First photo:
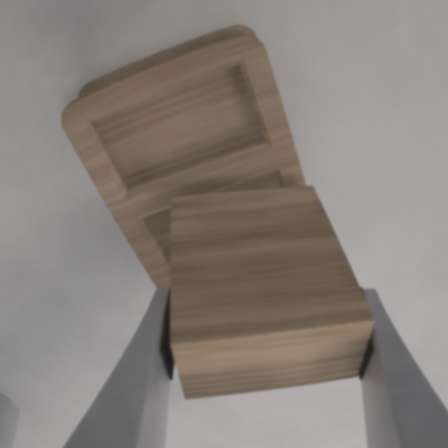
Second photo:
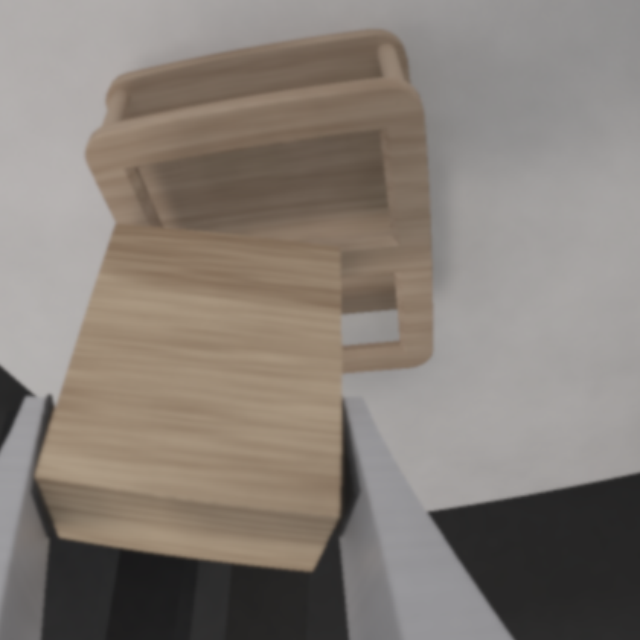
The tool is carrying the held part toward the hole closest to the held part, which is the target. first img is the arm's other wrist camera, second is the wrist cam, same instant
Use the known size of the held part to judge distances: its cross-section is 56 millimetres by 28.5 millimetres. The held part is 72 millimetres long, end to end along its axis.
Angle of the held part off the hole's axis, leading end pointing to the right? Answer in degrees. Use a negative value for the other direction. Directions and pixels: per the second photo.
2

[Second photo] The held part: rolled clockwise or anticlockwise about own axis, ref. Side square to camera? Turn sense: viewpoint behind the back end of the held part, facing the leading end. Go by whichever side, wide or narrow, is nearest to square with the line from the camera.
Anticlockwise

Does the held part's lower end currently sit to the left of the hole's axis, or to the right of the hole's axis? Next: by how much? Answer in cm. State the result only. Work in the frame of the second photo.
1.0 cm left

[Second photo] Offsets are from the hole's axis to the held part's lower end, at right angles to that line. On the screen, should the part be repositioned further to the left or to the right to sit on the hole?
It should be repositioned further to the right.

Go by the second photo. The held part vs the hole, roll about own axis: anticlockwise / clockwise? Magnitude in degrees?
17 degrees clockwise

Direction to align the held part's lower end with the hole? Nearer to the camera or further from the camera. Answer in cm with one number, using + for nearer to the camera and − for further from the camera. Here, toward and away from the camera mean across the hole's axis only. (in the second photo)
1.3

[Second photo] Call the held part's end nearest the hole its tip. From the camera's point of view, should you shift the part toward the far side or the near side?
The near side

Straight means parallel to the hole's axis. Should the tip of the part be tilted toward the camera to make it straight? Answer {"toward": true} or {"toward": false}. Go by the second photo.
{"toward": true}

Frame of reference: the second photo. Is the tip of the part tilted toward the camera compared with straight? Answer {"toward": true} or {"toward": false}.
{"toward": false}

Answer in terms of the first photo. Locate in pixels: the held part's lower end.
[244, 220]

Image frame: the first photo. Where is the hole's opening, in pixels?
[220, 228]

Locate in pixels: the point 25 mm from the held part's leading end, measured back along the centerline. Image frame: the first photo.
[252, 259]

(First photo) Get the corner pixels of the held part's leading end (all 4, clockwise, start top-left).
[171, 197], [313, 185], [308, 241], [179, 253]

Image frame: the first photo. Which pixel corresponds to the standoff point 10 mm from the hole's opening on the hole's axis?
[221, 241]

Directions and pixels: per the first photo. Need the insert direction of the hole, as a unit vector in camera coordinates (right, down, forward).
[-0.11, -0.64, 0.76]

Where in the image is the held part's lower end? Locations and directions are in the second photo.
[224, 274]

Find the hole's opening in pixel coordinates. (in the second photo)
[267, 205]

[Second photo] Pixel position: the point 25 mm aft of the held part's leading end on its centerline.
[213, 348]

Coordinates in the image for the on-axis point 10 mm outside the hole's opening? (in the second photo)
[266, 231]

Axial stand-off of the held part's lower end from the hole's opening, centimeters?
1.4 cm

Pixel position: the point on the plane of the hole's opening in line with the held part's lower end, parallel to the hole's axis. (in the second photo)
[228, 238]

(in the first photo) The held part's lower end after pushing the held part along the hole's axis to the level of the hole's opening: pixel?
[241, 202]

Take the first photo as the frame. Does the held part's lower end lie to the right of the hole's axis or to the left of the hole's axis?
Right

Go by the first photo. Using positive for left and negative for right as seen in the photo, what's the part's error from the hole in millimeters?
-11 mm

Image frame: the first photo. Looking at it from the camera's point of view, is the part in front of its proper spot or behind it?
front
